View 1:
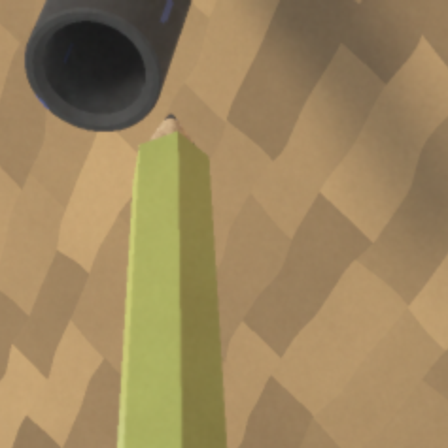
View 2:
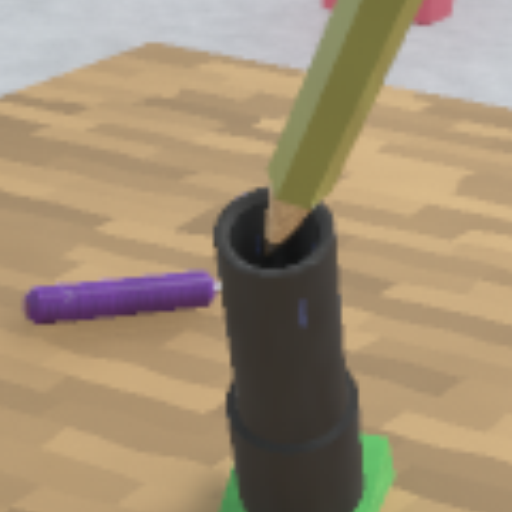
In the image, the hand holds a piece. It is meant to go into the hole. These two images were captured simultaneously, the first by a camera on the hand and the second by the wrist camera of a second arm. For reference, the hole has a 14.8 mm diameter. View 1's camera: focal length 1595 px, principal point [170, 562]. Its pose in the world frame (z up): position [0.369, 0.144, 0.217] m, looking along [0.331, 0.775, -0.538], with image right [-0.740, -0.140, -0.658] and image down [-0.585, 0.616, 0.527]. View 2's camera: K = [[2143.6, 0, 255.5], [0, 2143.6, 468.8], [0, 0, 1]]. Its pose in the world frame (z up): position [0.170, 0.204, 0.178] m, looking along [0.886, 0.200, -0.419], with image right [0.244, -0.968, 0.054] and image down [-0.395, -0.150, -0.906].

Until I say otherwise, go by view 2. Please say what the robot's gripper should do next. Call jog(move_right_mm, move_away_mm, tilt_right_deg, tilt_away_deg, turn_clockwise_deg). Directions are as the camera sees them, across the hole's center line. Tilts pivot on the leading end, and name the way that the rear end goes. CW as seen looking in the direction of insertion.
jog(1.3, 12.9, -15, 14, 0)
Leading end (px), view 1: [170, 117]
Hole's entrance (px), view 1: [92, 73]
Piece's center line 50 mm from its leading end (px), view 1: [170, 257]
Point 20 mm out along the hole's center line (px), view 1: [59, 158]
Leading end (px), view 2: [267, 251]
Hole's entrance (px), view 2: [274, 229]
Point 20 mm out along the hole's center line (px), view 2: [264, 142]
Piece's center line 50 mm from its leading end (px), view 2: [347, 71]
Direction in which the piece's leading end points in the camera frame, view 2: [-0.21, 0.39, 0.90]
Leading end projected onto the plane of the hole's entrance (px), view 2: [272, 291]
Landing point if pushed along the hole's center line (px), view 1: [183, 77]
